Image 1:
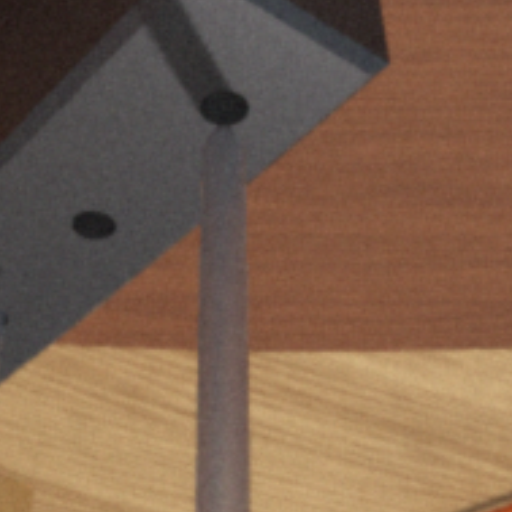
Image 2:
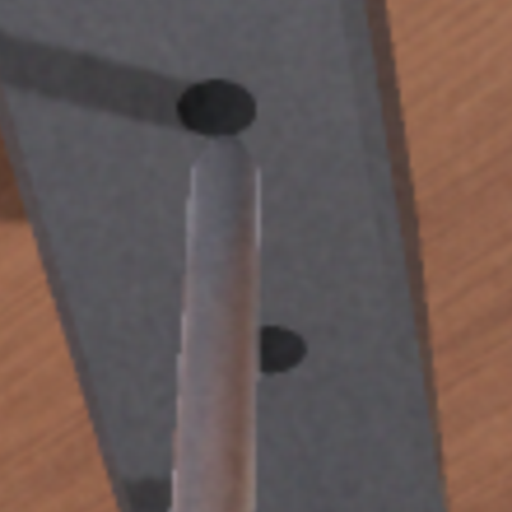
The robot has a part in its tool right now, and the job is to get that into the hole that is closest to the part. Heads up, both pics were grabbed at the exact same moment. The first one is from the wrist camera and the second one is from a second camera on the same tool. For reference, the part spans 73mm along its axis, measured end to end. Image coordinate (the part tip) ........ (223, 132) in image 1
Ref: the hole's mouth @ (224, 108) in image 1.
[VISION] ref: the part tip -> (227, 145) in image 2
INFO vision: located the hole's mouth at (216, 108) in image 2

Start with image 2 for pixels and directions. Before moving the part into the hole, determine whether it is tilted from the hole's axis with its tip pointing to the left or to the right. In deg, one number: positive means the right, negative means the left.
+1.6

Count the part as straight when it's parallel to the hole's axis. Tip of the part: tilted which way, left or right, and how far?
1.6° to the right
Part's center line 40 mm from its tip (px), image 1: (223, 418)
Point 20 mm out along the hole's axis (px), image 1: (224, 238)
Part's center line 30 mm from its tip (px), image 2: (213, 498)
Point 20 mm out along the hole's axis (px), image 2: (215, 324)
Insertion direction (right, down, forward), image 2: [0.00, -0.56, 0.83]
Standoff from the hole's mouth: 0.29 cm
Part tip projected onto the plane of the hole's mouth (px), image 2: (227, 116)
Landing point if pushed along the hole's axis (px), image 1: (223, 115)

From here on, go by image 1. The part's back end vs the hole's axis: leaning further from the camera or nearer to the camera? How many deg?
Nearer, 2.1°

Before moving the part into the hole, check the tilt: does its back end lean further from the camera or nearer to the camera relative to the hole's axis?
Nearer
